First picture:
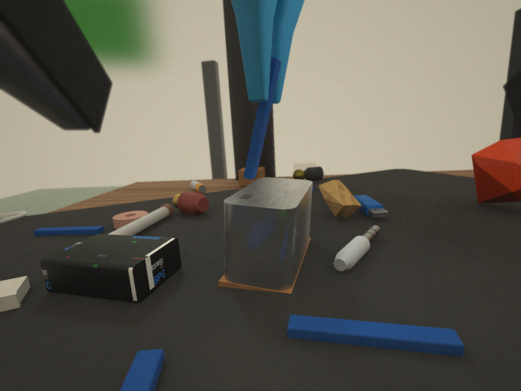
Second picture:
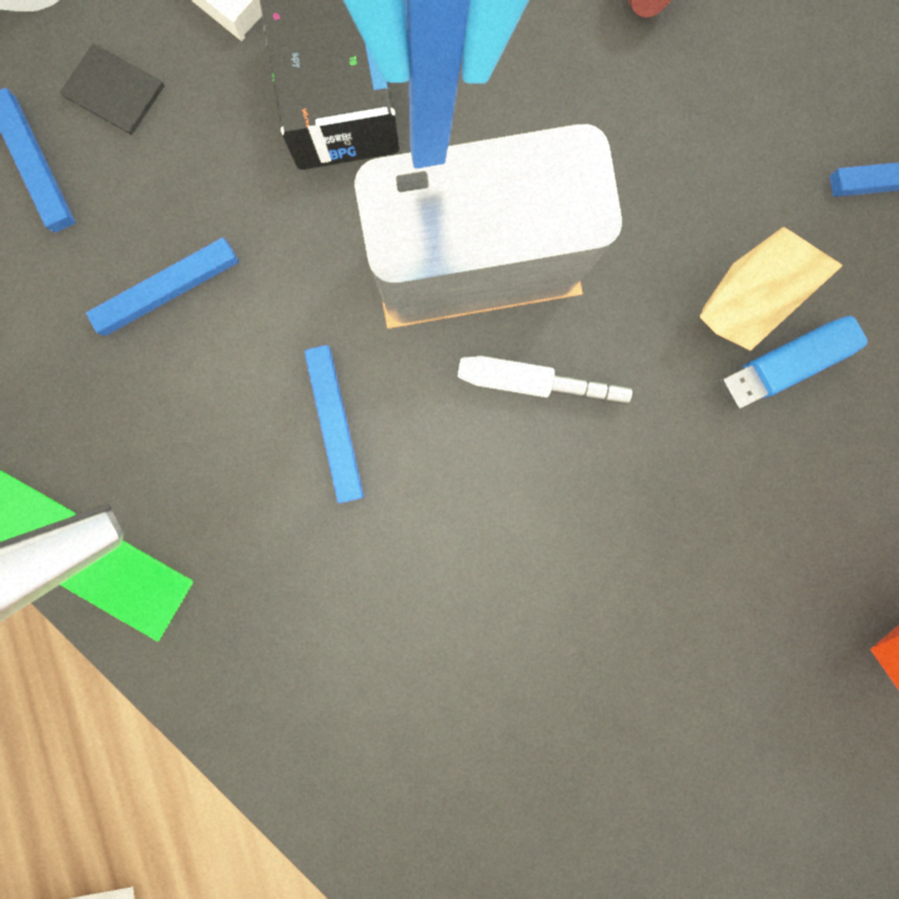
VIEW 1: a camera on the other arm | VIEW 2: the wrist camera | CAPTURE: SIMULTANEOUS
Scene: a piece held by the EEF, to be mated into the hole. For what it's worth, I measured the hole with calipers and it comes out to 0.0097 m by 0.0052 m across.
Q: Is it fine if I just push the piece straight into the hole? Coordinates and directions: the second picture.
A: Not yet. Tilt the piece's tail end 2 deg left and 11 deg away from the camera, pivoting on its tip. Shift the piece 4.8 mm left and 0.5 mm towards the camera. Then guide it straight in.

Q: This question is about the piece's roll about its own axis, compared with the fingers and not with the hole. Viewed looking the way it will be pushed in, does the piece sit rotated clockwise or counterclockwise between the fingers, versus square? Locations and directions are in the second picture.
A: counterclockwise
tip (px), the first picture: (249, 177)
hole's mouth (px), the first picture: (246, 196)
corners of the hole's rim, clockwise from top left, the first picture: (238, 198), (244, 194), (254, 195), (248, 199)
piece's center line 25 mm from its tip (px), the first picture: (260, 129)
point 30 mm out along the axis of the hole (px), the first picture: (246, 137)
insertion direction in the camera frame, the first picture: [-0.02, 0.97, 0.26]
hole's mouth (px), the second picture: (412, 181)
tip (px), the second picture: (428, 158)
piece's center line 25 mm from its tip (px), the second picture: (431, 105)
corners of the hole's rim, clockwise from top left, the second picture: (394, 175), (427, 169), (430, 187), (397, 193)
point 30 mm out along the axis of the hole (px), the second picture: (404, 99)
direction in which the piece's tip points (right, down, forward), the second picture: [-0.07, -0.21, 0.98]
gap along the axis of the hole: 9.2 mm
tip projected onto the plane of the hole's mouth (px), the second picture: (429, 179)
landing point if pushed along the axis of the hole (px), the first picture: (249, 194)

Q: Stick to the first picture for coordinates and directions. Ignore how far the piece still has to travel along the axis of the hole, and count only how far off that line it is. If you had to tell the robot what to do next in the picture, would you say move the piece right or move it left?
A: I'd say move it left.

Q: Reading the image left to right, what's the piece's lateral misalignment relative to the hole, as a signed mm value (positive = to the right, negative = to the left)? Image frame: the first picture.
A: +1.6 mm

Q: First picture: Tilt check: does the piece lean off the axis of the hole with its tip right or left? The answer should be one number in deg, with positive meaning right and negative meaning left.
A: -11

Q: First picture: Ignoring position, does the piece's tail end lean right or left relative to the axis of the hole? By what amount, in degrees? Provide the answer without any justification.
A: right, 11 deg
